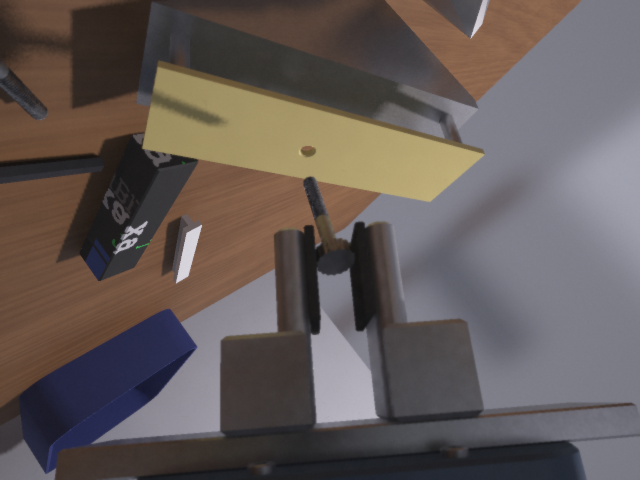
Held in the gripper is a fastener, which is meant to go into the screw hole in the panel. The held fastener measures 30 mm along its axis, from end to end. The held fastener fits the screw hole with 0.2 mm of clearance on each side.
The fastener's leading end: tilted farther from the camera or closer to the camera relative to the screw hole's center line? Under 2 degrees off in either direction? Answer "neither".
farther
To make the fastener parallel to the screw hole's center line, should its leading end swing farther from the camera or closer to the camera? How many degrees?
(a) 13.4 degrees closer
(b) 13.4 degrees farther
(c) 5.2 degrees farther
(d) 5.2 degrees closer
a
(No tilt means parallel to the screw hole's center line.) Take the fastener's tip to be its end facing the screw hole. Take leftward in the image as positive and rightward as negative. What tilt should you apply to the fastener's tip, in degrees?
-6.5°
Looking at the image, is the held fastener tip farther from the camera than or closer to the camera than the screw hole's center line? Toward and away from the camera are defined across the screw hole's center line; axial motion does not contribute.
closer
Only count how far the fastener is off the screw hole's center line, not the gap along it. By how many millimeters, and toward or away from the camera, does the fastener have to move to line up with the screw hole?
2 mm away from the camera.
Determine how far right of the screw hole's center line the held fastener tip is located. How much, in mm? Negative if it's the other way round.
-1
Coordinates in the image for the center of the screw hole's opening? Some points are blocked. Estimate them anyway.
(307, 151)
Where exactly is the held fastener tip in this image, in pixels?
(309, 181)
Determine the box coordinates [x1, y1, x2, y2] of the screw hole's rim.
[300, 146, 314, 156]
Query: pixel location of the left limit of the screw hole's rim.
(300, 152)
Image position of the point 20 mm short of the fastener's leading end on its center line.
(326, 231)
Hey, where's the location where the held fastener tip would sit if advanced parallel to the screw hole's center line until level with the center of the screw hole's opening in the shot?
(304, 147)
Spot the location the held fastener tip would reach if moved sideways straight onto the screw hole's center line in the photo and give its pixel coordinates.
(312, 185)
